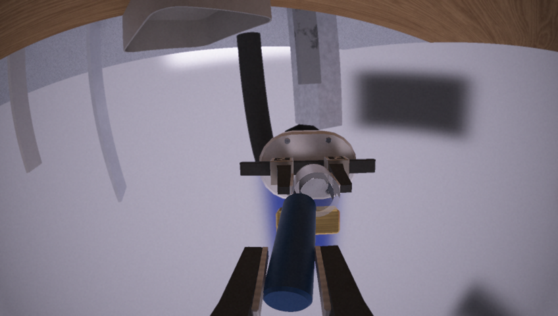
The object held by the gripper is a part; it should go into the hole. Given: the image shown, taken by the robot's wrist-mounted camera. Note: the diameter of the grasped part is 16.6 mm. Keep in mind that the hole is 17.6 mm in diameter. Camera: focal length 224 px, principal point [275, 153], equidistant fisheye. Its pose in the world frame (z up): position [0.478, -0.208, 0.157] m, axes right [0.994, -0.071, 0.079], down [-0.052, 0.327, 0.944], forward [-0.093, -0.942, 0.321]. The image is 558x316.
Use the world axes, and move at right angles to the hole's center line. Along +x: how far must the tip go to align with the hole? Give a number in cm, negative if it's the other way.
0.9
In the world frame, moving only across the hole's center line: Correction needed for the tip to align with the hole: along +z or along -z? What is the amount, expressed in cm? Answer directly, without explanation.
0.4 cm -z
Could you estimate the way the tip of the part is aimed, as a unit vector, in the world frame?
[0.09, -0.99, -0.07]
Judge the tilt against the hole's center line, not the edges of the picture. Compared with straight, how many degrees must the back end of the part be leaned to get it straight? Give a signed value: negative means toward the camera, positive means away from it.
-14.6°
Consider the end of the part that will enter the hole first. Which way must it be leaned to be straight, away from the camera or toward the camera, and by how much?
Away from the camera, 14.6°
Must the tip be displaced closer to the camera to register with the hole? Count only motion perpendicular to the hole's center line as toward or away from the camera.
yes
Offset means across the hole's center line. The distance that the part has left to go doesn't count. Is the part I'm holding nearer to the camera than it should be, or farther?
It's farther than it should be.
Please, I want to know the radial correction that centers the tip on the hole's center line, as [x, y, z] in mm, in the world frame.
[9.1, -0.9, -4.2]
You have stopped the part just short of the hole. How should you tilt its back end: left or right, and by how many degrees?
Right, 7.1°
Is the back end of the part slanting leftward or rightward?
It slants leftward.
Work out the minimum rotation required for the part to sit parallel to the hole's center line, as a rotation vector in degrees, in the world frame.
[-15, -1, -5]
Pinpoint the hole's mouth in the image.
[316, 195]
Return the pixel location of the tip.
[299, 205]
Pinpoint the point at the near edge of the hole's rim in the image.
[314, 178]
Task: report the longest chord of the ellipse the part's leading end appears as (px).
28
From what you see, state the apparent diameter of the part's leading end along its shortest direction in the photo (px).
23
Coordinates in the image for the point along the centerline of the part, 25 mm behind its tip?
[295, 241]
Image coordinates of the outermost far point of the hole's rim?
[319, 211]
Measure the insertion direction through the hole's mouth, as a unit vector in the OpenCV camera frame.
[0.09, -0.13, 0.99]
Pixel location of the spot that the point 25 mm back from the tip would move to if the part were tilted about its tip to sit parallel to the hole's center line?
[300, 227]
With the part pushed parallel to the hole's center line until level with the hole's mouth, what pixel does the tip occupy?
[299, 204]
